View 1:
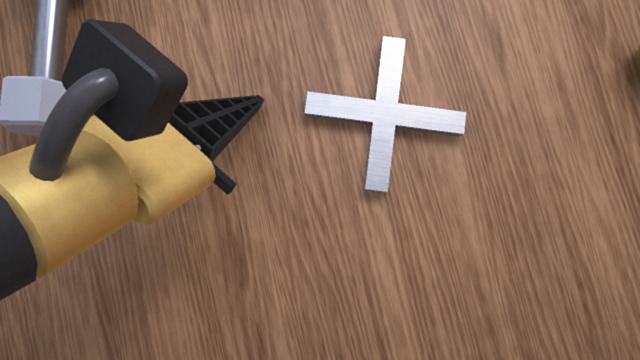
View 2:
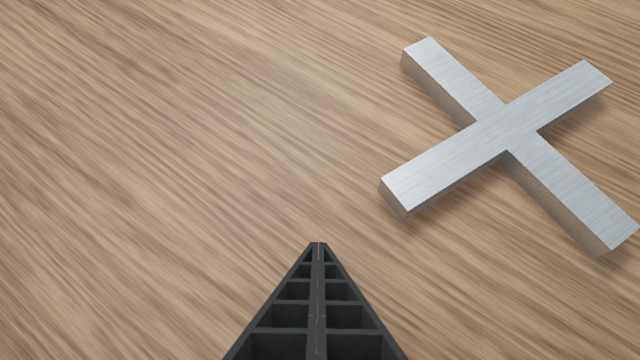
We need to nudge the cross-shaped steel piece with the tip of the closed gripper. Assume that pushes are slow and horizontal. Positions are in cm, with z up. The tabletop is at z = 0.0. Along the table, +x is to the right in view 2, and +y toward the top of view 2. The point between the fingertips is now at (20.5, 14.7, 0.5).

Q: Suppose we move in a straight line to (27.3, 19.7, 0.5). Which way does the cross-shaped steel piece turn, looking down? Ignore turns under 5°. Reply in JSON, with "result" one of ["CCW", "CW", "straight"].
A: {"result": "straight"}

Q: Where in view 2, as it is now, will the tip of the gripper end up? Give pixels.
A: (451, 158)

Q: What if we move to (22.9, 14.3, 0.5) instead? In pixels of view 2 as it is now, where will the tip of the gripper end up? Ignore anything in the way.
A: (372, 263)

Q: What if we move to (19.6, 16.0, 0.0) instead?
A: (299, 229)

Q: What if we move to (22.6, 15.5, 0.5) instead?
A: (363, 236)

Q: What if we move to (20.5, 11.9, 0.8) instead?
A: (317, 320)
